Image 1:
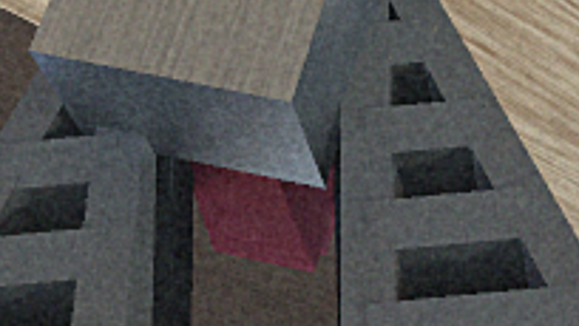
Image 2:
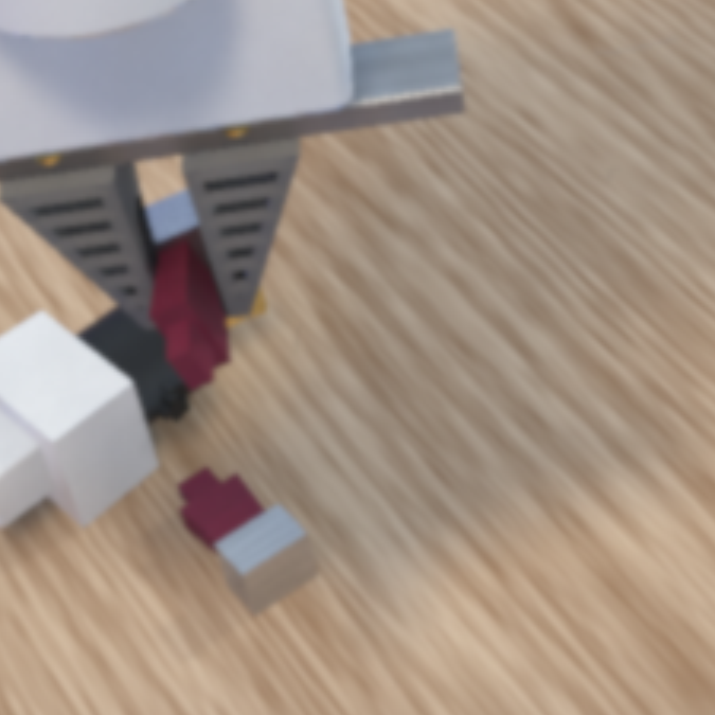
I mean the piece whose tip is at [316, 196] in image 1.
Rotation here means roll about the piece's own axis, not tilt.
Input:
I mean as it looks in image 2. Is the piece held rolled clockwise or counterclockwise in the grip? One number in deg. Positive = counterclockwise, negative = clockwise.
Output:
18.1
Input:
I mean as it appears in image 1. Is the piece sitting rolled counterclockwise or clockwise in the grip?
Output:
Clockwise
